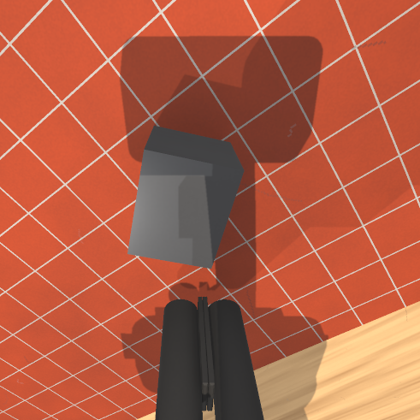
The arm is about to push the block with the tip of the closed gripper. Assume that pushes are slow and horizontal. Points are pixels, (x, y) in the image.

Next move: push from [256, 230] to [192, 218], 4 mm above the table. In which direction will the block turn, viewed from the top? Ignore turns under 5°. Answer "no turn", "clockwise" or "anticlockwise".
clockwise
